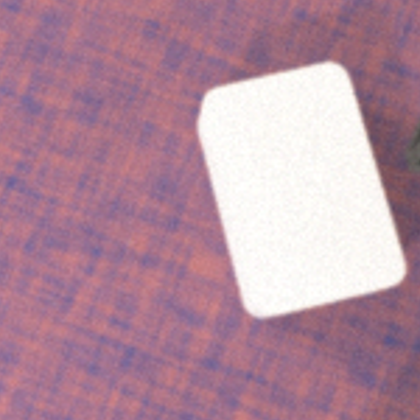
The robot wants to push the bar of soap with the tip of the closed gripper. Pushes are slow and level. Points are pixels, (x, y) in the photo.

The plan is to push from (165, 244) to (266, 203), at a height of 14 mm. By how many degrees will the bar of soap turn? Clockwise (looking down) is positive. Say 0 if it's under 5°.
0

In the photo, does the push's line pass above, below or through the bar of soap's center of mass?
Through it

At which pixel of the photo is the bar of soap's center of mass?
(295, 192)

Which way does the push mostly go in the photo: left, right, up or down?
right
